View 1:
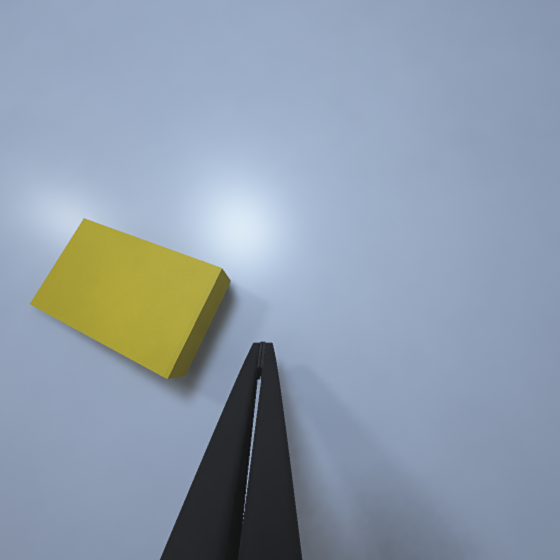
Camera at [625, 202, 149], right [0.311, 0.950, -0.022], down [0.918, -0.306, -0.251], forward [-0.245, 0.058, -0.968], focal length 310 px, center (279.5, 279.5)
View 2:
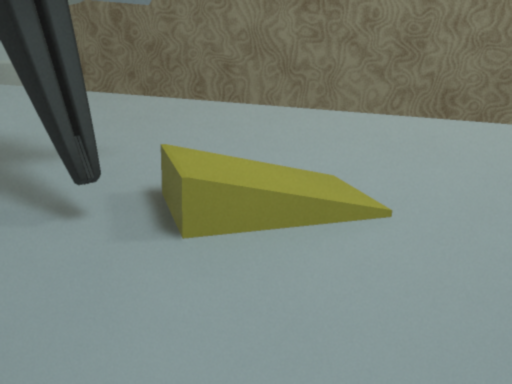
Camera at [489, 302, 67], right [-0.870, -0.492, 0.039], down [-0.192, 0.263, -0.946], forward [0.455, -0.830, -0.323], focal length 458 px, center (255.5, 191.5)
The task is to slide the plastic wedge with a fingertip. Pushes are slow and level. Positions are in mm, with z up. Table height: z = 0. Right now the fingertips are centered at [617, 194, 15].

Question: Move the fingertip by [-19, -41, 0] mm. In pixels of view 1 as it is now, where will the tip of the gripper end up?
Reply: [160, 334]

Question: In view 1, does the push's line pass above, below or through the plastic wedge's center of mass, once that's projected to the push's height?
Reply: Below it

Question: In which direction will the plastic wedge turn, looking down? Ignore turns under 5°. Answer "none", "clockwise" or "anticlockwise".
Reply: clockwise
